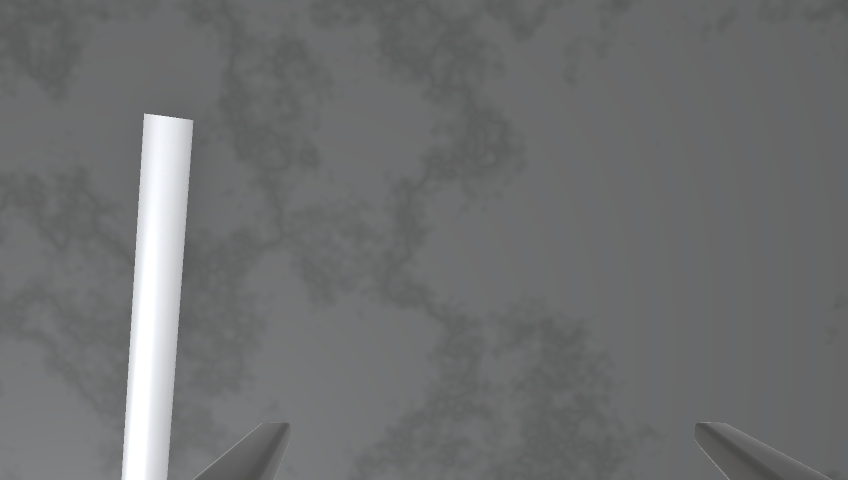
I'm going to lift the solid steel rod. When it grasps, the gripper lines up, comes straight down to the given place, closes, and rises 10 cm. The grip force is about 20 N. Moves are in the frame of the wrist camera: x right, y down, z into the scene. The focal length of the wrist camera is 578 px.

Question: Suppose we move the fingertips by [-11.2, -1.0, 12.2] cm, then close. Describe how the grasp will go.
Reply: It's held firmly, and lifts cleanly.

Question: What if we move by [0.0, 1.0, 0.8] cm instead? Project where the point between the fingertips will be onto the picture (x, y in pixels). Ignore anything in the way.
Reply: [488, 470]

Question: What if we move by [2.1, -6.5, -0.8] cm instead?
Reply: [625, 63]

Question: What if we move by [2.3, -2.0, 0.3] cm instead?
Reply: [614, 319]

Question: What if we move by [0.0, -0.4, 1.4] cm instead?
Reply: [485, 388]
